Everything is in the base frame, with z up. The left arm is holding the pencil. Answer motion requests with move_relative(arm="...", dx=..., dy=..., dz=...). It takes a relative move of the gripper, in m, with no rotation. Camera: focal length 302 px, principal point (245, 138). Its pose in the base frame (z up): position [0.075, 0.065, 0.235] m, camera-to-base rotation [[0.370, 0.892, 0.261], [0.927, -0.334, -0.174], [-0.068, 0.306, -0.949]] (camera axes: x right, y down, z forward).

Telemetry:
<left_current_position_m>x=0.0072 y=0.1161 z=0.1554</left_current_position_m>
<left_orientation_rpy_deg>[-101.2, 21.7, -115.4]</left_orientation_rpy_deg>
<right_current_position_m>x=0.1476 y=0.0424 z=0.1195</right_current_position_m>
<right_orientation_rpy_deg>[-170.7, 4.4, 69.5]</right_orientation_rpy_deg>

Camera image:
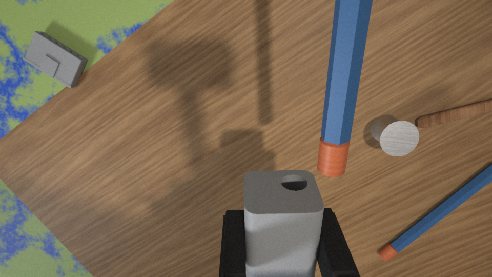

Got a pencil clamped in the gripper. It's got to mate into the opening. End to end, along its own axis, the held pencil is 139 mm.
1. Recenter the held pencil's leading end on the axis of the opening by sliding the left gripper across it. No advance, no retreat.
move_relative(arm="left", dx=-0.0055, dy=-0.0112, dz=-0.0056)
